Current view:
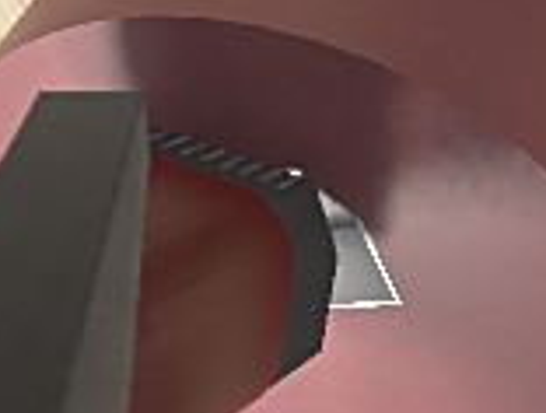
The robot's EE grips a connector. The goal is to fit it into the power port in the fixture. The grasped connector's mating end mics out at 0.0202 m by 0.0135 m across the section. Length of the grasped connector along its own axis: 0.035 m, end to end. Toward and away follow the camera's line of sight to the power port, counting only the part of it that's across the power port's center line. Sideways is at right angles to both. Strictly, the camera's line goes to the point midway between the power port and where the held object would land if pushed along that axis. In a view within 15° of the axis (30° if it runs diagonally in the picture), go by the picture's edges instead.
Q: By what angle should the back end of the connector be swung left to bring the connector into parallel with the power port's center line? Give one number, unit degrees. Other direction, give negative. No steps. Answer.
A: -17
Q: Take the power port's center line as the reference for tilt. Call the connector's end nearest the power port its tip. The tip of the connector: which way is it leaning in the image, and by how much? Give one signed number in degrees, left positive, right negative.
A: -17°
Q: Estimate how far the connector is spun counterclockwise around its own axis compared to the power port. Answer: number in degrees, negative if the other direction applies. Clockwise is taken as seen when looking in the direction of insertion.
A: -23
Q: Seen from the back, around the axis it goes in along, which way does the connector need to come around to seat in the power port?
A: Counterclockwise
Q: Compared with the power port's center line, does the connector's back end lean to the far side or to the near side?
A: Near side
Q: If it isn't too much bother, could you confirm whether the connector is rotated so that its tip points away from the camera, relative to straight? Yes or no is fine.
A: Yes
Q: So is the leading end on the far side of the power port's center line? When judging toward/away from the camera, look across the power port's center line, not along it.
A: No
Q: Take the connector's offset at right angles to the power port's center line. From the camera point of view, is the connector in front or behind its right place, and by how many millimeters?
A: In front, 4.0 mm
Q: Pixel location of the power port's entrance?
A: [254, 245]
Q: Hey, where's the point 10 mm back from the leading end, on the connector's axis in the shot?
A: [157, 268]
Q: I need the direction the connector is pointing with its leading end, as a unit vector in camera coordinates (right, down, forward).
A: [0.48, -0.27, 0.84]
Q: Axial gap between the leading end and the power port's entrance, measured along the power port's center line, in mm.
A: 3.8 mm
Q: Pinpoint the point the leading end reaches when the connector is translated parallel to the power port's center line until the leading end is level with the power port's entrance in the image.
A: [242, 201]
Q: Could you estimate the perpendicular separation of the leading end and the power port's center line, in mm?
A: 4.8
